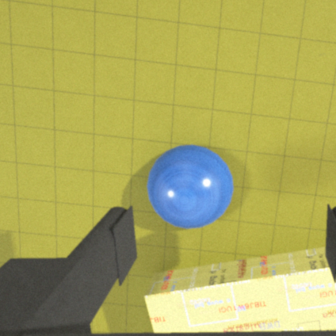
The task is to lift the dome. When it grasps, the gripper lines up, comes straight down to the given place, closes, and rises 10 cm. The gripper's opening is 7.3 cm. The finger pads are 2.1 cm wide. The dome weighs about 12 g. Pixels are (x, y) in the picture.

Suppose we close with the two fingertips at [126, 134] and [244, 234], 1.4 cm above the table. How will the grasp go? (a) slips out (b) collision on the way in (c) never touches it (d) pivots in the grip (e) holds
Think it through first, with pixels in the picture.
Way in: clear.
The fingers overlap it by 0.8 cm from their tips.
They meet a corner or a slope.
That's too steep for friction to hold.
Answer: a
